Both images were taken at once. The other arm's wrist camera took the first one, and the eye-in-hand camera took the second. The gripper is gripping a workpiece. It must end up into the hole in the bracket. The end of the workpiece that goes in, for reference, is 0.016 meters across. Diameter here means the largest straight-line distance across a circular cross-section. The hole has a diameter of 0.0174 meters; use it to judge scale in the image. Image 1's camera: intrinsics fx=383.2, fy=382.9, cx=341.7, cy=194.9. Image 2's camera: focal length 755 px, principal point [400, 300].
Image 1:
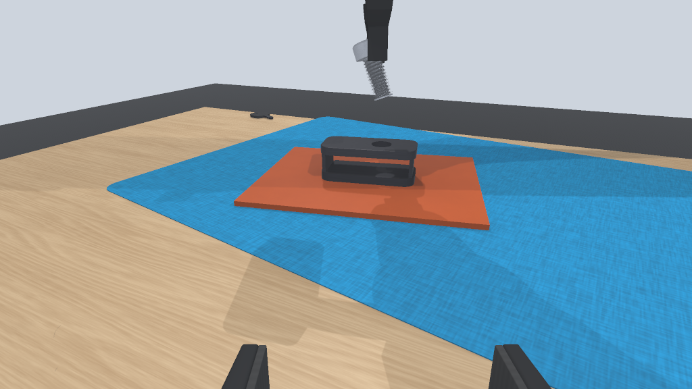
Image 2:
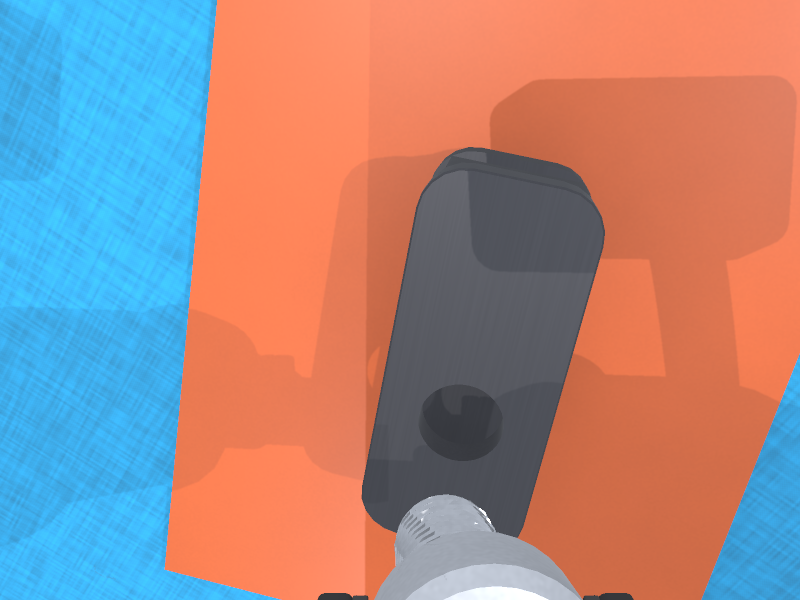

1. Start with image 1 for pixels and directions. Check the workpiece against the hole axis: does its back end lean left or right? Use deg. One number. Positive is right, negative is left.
-19

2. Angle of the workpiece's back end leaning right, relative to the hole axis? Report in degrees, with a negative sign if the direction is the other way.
-19

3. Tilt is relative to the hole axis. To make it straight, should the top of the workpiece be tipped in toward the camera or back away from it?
It should be tipped 10 degrees in toward the camera.

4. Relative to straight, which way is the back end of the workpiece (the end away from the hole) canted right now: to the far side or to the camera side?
Far side
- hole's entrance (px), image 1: [381, 144]
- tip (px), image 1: [383, 97]
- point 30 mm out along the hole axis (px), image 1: [382, 108]
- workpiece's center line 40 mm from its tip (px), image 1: [368, 48]
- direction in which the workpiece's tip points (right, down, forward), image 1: [0.31, 0.93, 0.21]
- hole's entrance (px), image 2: [460, 423]
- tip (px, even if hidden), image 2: [444, 543]
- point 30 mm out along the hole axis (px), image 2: [448, 508]
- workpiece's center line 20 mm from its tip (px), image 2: [460, 593]
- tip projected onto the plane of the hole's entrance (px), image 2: [461, 425]
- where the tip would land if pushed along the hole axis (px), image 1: [382, 144]

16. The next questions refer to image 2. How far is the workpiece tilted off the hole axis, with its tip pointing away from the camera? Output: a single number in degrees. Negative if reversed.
19

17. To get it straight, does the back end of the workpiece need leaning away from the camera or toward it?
Away from the camera
